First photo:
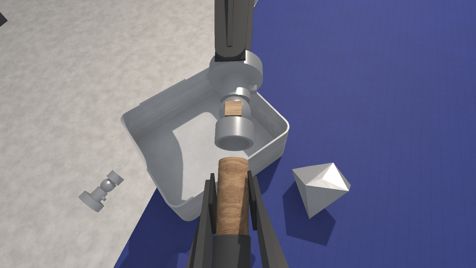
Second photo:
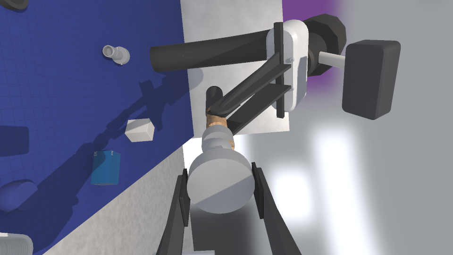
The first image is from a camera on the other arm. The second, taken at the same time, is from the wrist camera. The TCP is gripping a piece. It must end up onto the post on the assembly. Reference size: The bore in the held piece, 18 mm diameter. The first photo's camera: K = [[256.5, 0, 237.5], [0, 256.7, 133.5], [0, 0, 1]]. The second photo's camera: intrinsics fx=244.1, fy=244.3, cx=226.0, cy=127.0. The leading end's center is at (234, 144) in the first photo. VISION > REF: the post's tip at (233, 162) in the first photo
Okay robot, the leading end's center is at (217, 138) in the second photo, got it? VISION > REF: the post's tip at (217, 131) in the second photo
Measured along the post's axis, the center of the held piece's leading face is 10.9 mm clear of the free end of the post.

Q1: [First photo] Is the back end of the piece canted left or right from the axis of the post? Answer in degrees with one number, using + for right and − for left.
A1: 0
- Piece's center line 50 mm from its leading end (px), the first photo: (235, 74)
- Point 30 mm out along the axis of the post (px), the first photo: (234, 115)
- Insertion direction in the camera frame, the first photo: [-0.02, 0.90, -0.43]
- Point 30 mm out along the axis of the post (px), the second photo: (218, 152)
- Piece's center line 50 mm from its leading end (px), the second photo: (220, 181)
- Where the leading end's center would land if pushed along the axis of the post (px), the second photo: (217, 131)
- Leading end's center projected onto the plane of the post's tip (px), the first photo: (233, 162)
